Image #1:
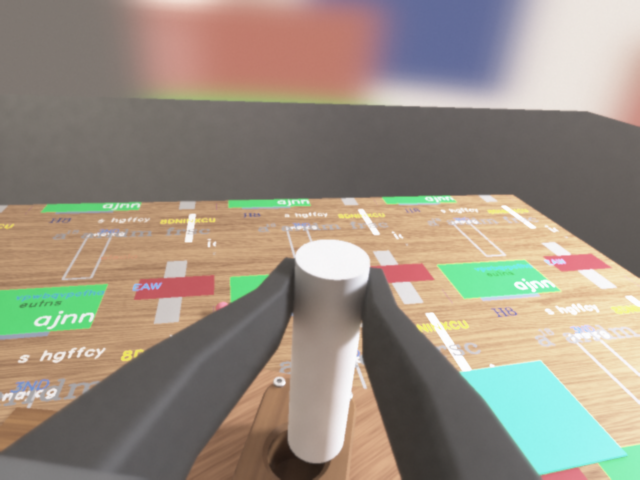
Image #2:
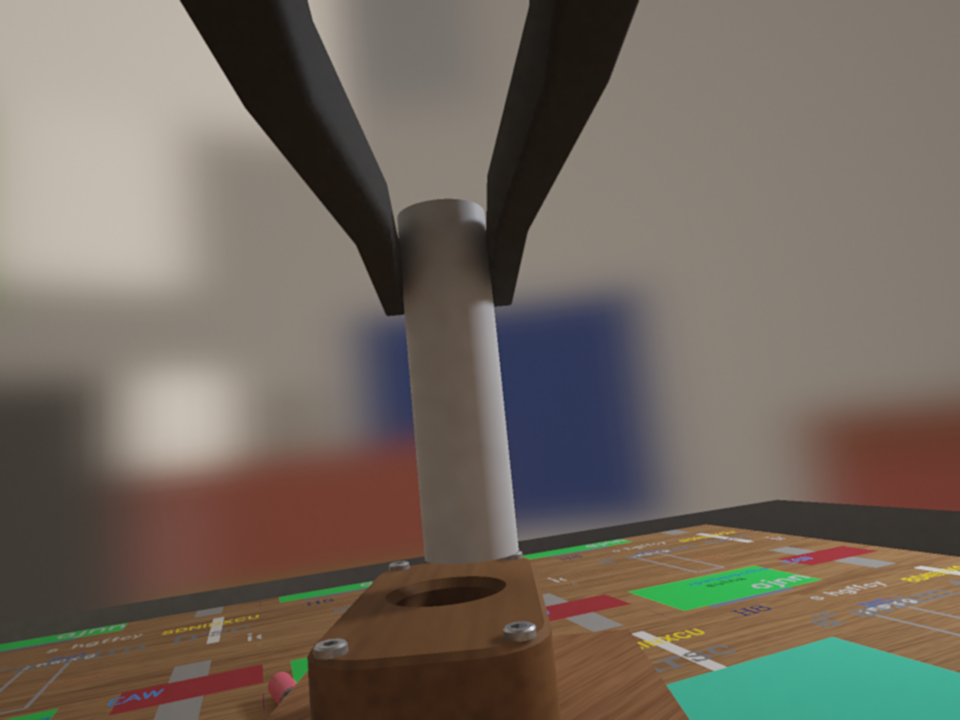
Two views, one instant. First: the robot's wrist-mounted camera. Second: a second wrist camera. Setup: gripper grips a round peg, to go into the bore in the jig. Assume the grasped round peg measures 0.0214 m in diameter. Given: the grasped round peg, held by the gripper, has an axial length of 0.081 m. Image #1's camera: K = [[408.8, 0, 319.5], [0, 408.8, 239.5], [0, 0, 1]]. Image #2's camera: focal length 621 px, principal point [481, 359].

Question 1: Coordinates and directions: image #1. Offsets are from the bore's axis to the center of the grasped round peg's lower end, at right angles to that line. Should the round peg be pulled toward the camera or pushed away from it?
pulled
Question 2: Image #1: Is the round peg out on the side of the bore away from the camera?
Yes
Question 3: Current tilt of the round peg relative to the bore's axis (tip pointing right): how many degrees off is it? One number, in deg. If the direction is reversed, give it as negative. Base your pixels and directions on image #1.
0.0
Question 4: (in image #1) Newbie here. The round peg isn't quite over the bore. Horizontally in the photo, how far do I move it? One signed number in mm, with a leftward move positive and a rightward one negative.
+6.6 mm
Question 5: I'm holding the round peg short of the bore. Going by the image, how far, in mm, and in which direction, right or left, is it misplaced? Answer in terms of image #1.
6.6 mm, right
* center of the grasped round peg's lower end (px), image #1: [315, 436]
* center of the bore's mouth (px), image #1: [297, 451]
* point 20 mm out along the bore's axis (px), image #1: [299, 417]
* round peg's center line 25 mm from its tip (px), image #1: [319, 391]
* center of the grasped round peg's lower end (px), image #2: [471, 554]
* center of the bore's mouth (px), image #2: [446, 590]
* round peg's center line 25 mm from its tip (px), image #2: [461, 444]
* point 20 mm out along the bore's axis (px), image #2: [438, 498]
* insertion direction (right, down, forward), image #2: [0.10, 0.99, -0.13]
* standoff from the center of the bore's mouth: 6.7 mm
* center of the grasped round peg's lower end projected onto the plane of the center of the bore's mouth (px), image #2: [474, 584]
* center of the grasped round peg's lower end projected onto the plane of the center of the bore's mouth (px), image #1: [314, 447]
